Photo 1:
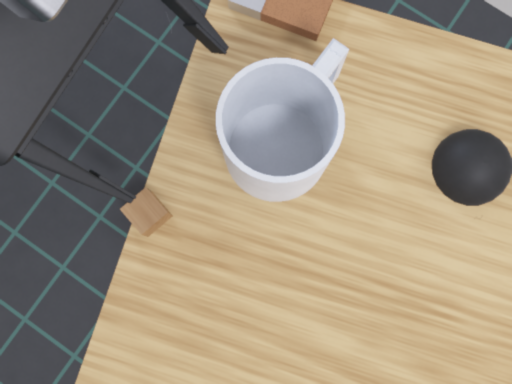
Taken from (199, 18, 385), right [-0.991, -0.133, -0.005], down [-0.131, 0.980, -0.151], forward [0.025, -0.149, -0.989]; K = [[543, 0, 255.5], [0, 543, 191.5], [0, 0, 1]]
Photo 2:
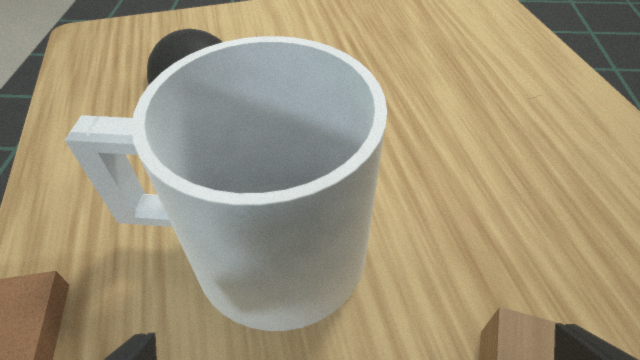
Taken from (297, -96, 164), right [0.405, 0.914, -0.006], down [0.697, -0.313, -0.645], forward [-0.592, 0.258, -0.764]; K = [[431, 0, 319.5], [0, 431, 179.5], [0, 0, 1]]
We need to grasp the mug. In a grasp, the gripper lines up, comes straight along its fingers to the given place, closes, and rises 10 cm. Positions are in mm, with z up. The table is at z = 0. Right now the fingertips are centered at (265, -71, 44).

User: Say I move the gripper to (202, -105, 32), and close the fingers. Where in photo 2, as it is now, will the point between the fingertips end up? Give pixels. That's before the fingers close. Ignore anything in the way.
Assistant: (192, 242)

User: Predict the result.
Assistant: A finger hits the mug on the way in.

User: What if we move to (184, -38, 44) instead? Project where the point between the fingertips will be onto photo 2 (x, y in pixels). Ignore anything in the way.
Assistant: (340, 134)

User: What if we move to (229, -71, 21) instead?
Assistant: (307, 285)
